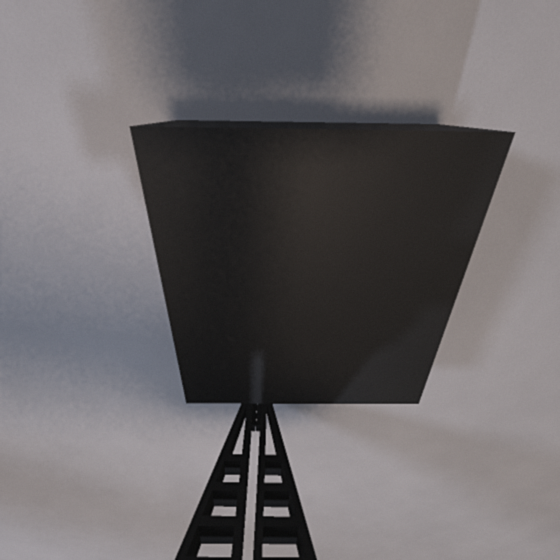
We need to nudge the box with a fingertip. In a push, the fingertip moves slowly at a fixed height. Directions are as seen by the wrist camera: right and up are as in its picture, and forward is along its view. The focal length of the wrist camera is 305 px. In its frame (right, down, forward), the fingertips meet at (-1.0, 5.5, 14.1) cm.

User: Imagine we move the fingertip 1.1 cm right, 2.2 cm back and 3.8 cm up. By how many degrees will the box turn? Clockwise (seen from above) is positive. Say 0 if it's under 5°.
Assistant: 0

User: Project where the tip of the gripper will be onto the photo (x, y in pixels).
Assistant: (280, 323)

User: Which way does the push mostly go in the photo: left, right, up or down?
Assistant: up

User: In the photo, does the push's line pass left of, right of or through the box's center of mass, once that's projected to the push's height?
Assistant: Through it
